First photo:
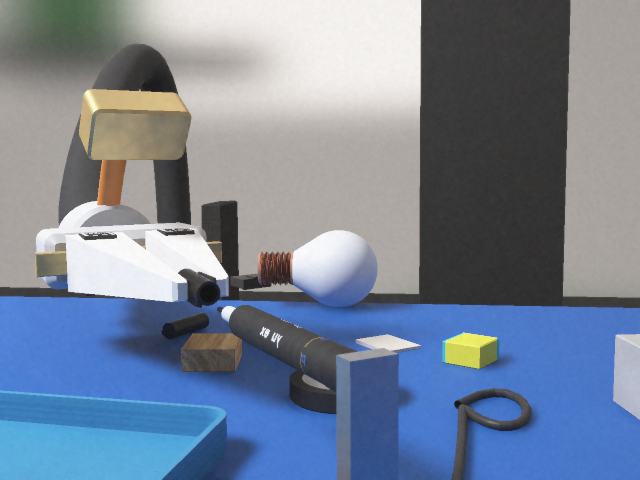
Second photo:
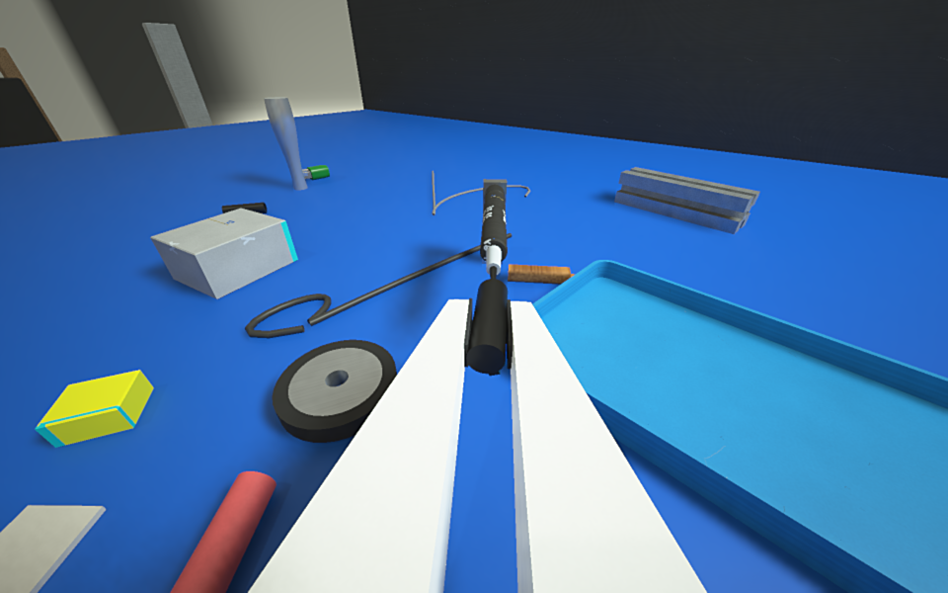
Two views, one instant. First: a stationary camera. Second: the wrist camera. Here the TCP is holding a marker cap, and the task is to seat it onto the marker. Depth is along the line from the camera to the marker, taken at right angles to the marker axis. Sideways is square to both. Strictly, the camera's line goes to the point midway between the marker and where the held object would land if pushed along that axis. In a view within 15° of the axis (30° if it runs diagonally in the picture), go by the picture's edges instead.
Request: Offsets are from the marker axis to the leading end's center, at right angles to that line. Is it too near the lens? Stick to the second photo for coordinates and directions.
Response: Yes
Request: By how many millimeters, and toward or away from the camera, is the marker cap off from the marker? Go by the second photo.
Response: 4.2 mm toward the camera.
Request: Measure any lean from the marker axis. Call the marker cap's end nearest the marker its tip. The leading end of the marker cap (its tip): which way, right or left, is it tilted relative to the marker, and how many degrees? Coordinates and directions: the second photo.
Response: Right, 3°
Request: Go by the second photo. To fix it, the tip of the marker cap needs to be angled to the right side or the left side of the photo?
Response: It needs to be angled to the left side.
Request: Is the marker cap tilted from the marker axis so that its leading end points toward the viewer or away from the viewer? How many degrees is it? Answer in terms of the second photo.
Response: Away, 1°
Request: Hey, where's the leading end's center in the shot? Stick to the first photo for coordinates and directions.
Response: [208, 293]
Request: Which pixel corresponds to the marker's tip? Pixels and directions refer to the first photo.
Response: [219, 308]
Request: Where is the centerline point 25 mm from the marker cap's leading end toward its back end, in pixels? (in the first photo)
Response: [191, 283]
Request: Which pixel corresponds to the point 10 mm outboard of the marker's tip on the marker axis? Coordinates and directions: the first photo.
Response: [210, 304]
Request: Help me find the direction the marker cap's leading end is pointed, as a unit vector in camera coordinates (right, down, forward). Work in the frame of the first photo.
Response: [0.43, 0.11, -0.90]
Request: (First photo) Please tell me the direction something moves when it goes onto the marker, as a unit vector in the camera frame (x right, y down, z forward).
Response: [0.47, 0.08, -0.88]
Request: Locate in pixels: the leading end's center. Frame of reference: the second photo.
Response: [492, 291]
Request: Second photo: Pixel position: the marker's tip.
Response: [493, 282]
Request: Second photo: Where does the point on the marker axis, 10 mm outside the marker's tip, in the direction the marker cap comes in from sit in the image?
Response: [492, 297]
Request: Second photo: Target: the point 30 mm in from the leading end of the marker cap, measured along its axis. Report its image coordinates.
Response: [486, 348]
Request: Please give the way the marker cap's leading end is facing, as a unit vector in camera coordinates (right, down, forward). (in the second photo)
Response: [0.10, -0.54, 0.84]
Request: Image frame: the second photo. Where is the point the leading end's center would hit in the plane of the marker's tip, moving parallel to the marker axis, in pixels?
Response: [493, 273]
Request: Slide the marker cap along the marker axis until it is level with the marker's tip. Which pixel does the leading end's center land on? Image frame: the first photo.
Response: [219, 298]
